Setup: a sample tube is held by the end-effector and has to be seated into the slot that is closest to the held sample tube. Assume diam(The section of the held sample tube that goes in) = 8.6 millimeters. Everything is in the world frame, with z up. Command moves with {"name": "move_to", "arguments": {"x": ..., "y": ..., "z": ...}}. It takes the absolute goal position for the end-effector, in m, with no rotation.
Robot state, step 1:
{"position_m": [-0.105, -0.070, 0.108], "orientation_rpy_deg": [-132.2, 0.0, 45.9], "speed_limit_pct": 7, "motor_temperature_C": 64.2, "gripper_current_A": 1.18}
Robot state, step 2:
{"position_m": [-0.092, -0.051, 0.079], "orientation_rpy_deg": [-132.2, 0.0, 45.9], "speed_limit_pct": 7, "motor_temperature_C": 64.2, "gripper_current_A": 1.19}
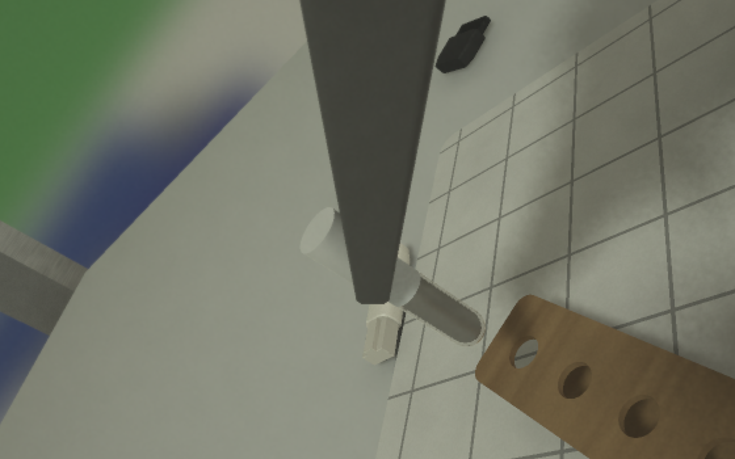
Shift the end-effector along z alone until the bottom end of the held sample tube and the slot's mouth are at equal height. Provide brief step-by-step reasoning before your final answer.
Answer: Now at [-0.092, -0.051, 0.079]
Move by [0.000, 0.000, -0.028]
x: -0.092 + 0.000 = -0.092
y: -0.051 + 0.000 = -0.051
z: 0.079 - 0.028 = 0.051
Answer: {"name": "move_to", "arguments": {"x": -0.092, "y": -0.051, "z": 0.051}}
